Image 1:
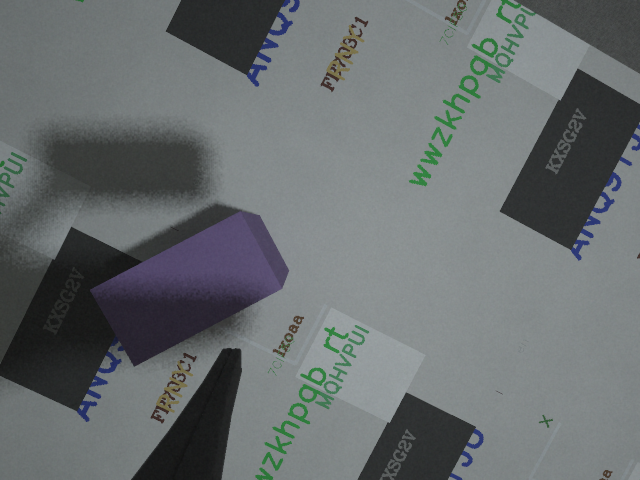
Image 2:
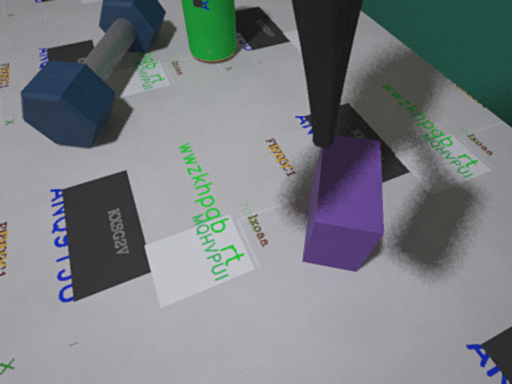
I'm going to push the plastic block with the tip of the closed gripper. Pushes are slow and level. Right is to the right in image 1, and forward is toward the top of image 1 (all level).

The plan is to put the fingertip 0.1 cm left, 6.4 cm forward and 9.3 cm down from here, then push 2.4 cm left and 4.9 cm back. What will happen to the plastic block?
It slides, and turns clockwise by about 20° (seen from above).
